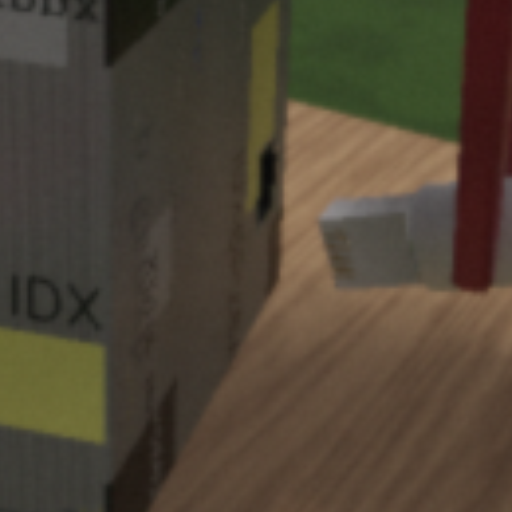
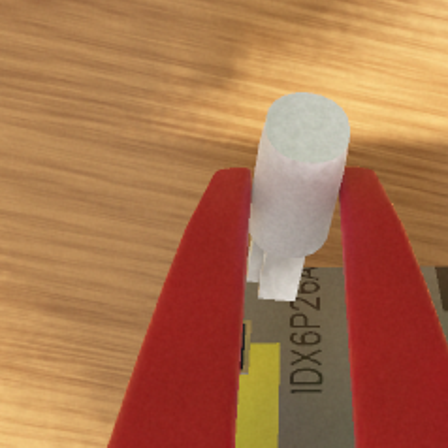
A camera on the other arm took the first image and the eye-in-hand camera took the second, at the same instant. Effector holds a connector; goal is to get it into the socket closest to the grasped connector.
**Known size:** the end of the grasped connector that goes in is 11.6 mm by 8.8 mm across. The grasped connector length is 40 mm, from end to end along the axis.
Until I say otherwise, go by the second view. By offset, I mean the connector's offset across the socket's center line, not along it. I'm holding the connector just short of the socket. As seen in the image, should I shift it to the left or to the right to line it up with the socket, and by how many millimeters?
To the left, 9.9 mm

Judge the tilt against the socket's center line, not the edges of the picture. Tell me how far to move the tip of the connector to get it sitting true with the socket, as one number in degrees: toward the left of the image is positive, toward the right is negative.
-7°

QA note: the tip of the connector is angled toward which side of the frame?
Left

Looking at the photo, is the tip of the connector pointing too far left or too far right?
It's pointing too far left.

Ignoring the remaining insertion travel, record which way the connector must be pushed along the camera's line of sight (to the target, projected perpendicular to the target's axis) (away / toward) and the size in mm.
Toward, 3.0 mm

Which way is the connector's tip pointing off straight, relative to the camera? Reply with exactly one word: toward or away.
away

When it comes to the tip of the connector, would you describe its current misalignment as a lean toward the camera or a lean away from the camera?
Away
